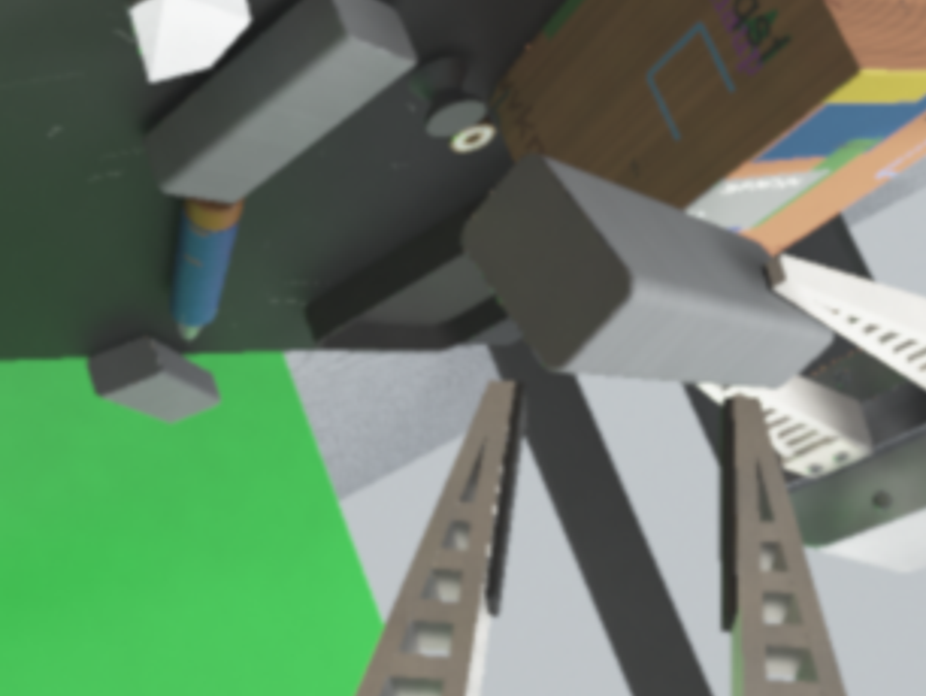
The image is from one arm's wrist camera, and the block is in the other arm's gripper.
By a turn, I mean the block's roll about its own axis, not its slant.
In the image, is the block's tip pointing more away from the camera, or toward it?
Toward
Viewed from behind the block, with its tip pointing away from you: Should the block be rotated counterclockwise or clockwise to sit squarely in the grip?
Counterclockwise
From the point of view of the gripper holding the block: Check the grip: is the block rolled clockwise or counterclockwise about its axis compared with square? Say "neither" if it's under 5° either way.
Clockwise
